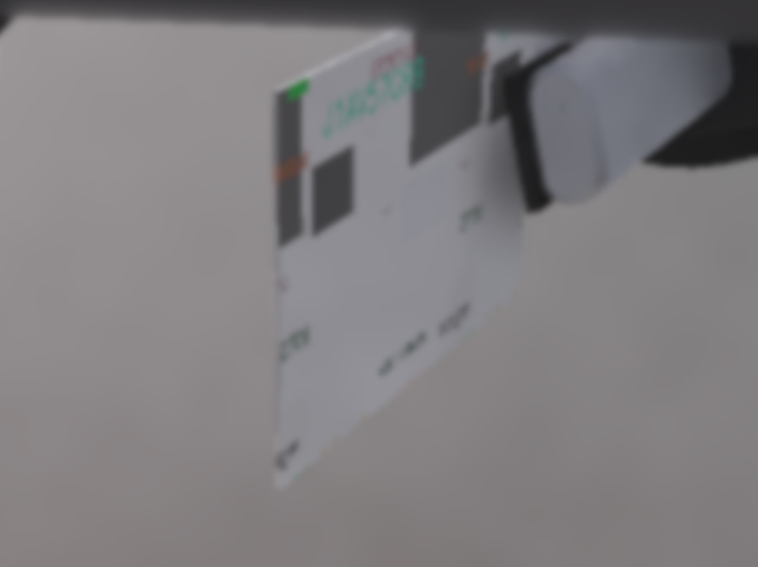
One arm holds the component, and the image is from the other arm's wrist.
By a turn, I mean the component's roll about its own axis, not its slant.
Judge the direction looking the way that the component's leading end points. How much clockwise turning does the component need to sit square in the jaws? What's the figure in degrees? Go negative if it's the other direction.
13
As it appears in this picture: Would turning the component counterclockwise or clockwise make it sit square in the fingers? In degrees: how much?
Counterclockwise, 13°
